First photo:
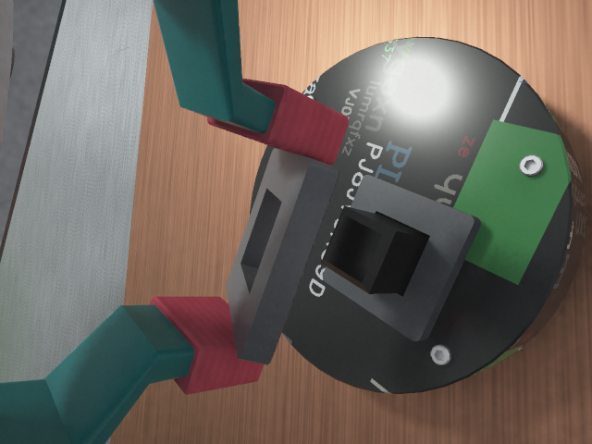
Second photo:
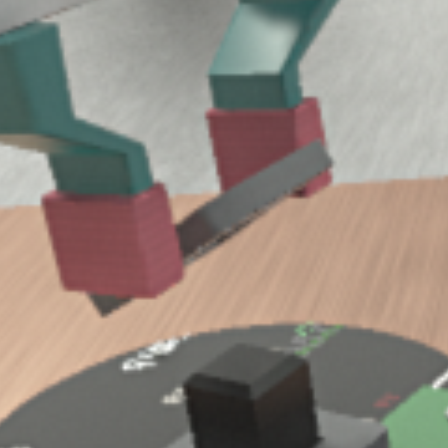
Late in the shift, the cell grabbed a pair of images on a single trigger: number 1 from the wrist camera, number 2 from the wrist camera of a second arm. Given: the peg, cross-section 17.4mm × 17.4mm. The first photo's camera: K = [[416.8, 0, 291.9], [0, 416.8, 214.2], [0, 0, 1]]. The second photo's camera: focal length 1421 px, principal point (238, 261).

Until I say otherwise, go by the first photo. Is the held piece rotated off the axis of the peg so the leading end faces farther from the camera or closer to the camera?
closer
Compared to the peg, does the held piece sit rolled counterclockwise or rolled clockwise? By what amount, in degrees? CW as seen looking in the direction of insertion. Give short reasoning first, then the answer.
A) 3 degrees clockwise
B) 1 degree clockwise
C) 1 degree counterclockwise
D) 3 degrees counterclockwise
Across its leading end, its midline runs from (255, 322) to (313, 160)
Matched to the peg, that would run from (255, 320) to (314, 161)
So it's rolled about 3° counterclockwise
So: D
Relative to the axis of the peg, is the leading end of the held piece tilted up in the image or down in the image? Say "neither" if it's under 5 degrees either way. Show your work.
Leading end at (283, 243)
10 mm back along its center line: (239, 230)
If it were straight, that would be at (249, 239)
The difference has a component of 8.3 px up in the image
At about 4.95 px/mm, that's 8.3 / 4.95 = 1.7 mm
Its back end leans asin(1.7 / 10) = 10° that way, so its leading end points down in the image
So: down
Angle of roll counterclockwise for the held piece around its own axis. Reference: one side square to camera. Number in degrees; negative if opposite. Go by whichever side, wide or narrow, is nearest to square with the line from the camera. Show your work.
Across its leading end, its midline runs from (255, 322) to (313, 160)
Square to the camera, that would run from (258, 328) to (308, 161)
So it's rolled about 12° clockwise
So: -12
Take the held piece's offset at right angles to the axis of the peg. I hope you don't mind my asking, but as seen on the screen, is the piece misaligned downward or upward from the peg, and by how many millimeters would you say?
Downward, 0.9 mm
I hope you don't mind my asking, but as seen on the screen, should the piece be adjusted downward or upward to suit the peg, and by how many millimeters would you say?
Upward, 0.9 mm
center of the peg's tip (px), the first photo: (351, 247)
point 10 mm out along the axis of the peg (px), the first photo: (328, 244)
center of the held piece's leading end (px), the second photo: (219, 241)
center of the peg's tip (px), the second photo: (243, 362)
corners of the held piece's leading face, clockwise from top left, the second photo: (98, 321), (219, 234), (339, 161), (219, 247)
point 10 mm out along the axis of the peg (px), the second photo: (235, 315)
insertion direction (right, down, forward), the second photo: [0.15, 0.92, 0.37]
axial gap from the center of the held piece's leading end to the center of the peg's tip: 25.4 mm
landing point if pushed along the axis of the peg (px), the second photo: (240, 365)
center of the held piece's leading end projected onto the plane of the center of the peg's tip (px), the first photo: (350, 251)
